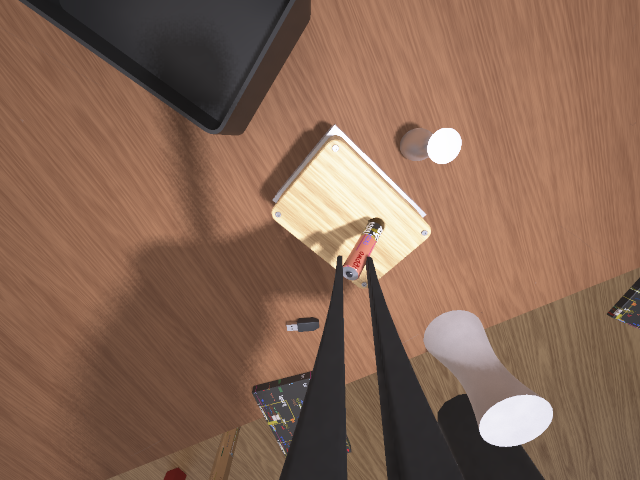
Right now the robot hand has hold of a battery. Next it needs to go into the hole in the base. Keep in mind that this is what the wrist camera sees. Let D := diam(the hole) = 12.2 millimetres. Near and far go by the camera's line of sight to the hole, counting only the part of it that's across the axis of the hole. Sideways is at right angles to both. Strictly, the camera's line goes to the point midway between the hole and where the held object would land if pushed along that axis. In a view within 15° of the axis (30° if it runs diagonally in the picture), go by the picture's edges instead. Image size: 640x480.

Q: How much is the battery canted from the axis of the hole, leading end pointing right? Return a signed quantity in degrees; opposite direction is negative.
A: +26
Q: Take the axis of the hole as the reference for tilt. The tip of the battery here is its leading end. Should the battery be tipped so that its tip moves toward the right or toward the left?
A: Its tip should move toward the left.
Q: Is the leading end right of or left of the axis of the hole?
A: Left
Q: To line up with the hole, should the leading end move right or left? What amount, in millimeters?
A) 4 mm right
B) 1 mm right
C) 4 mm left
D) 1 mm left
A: B
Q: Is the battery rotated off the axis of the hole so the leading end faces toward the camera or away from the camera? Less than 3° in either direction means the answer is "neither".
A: Toward
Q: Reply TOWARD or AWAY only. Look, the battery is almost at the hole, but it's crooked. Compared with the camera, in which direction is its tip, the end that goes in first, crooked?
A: TOWARD
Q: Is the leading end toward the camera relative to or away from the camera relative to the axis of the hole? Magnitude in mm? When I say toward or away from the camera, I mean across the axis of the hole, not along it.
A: Toward, 4 mm
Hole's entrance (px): (375, 226)
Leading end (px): (374, 228)
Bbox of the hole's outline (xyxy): [366, 218, 384, 234]
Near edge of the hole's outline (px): (373, 218)
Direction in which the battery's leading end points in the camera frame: [0.43, -0.58, 0.69]
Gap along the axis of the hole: 12 mm
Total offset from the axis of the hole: 4 mm
